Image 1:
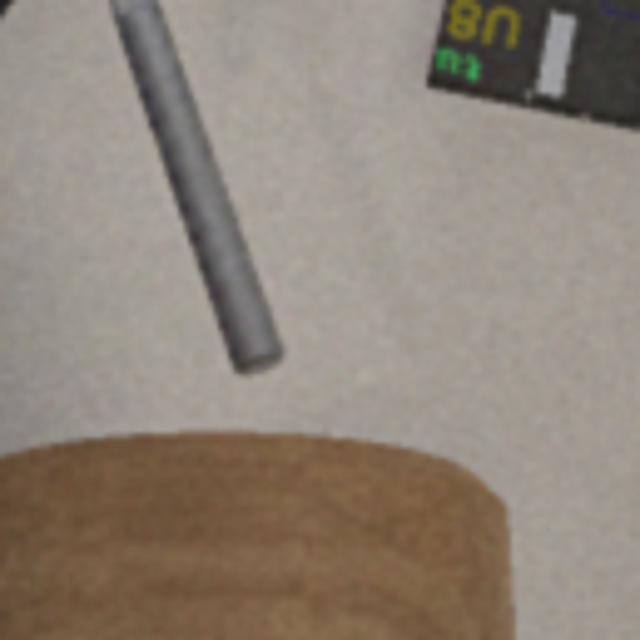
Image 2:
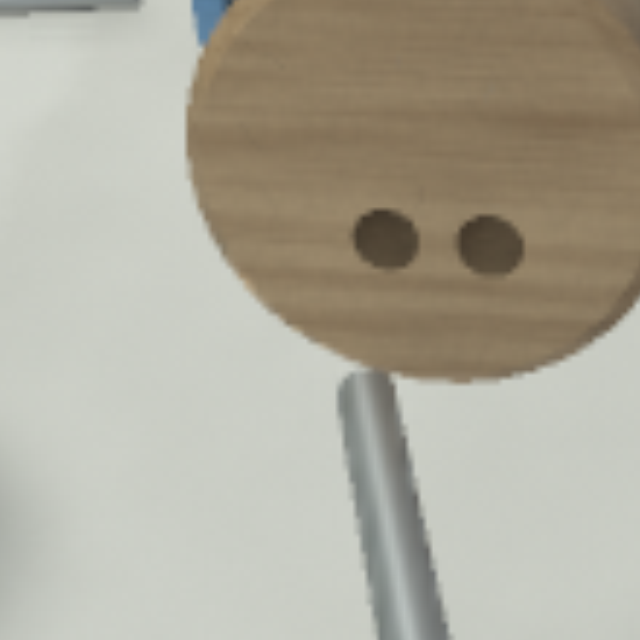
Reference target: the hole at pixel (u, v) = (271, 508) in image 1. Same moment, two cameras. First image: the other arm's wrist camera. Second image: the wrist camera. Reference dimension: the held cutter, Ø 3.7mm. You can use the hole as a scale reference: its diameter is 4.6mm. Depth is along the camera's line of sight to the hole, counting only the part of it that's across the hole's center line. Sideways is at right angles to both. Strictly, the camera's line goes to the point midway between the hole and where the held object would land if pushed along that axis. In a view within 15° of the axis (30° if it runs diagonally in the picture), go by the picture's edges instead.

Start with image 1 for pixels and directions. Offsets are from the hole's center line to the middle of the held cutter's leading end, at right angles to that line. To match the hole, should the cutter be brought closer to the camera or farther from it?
Closer
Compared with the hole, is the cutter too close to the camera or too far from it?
Too far
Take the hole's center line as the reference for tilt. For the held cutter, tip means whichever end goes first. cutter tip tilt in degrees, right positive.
20
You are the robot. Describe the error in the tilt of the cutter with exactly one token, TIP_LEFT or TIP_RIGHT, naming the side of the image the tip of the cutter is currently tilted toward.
TIP_RIGHT
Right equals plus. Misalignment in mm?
-0.7 mm
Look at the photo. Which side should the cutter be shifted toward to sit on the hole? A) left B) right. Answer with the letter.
B
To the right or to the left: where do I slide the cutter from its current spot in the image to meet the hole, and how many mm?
To the right, 0.7 mm
